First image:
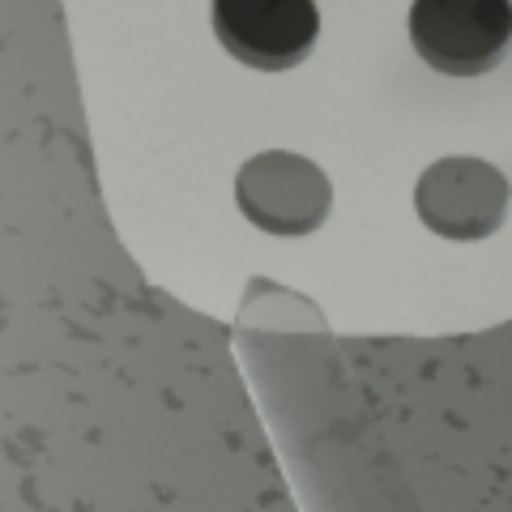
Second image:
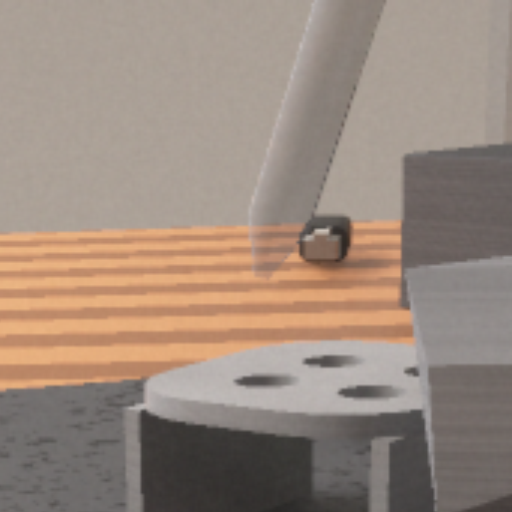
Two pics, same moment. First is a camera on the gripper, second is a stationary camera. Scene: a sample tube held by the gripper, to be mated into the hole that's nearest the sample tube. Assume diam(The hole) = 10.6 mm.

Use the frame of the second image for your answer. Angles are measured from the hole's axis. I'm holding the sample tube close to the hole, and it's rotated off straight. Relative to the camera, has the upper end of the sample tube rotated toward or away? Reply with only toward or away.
toward
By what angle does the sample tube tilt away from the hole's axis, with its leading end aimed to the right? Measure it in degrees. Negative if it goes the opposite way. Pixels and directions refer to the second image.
-18
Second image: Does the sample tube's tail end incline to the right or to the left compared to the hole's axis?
Right
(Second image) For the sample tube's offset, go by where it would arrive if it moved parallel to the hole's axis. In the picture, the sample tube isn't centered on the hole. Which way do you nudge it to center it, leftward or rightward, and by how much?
Rightward, 1.0 mm
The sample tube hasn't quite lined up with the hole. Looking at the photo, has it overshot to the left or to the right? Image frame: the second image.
It has overshot to the left.
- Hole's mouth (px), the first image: [283, 194]
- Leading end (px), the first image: [256, 284]
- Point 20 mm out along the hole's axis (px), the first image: [261, 307]
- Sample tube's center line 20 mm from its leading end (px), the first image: [311, 405]
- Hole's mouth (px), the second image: [267, 380]
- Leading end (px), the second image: [261, 275]
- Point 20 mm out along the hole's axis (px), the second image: [267, 249]
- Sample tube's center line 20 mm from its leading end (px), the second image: [302, 148]
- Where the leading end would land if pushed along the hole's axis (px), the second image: [261, 380]
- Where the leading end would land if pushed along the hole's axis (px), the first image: [274, 196]
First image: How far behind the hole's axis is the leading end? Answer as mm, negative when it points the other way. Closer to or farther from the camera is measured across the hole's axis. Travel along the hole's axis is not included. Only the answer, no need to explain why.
0.5
